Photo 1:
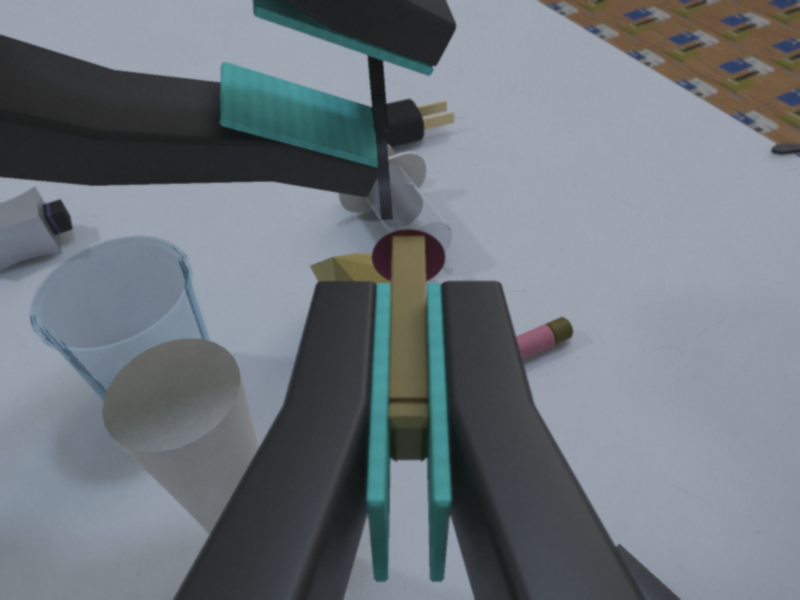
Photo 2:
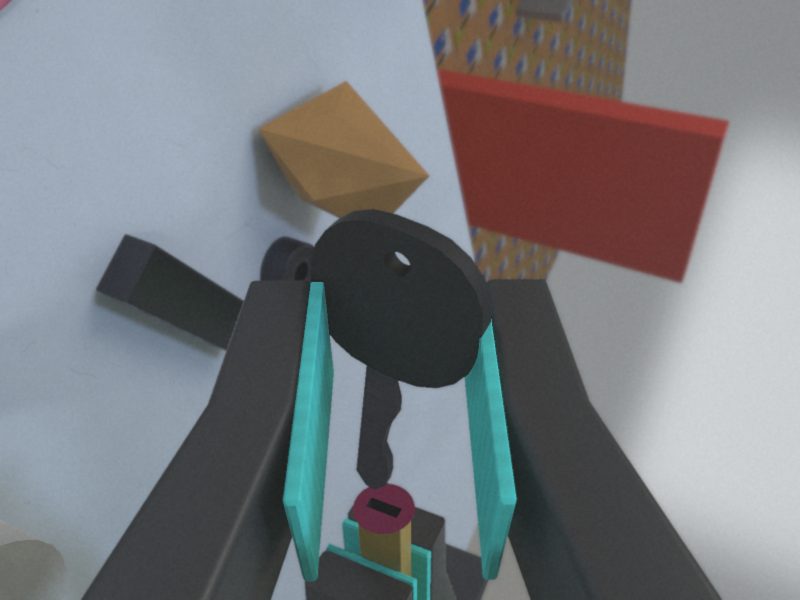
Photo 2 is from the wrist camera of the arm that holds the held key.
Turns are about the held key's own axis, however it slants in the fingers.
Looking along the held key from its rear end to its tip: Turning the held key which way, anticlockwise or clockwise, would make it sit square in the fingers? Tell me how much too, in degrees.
anticlockwise, 28 degrees

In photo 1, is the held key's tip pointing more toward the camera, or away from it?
toward
